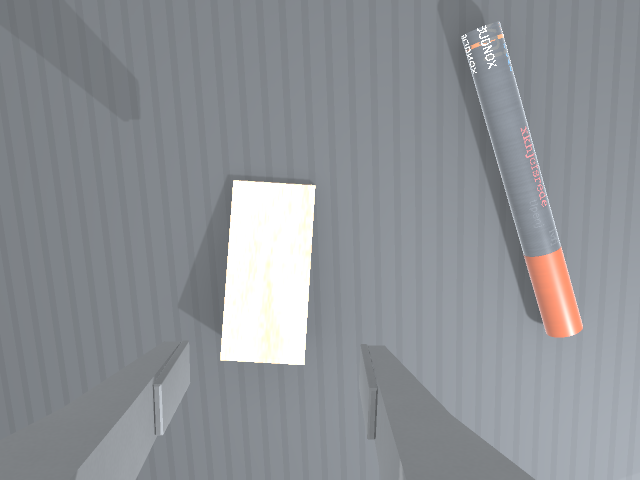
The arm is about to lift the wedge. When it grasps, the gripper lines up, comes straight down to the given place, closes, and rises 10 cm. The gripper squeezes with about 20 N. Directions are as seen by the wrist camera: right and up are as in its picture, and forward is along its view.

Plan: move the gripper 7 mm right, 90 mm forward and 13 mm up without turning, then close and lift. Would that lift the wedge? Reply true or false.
false

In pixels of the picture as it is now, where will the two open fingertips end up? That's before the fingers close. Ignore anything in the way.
[251, 289] and [359, 291]
